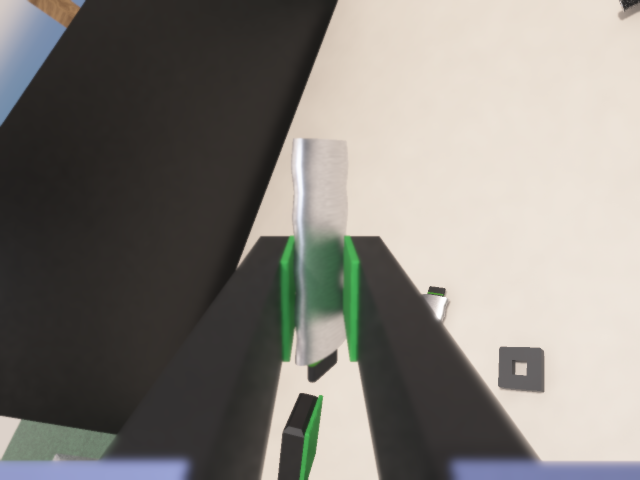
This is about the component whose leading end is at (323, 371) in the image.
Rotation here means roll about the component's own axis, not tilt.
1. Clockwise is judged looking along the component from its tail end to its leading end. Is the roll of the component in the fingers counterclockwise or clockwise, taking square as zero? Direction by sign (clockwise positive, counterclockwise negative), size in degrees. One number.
30.6
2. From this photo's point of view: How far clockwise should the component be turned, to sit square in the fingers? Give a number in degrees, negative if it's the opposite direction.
-30.6
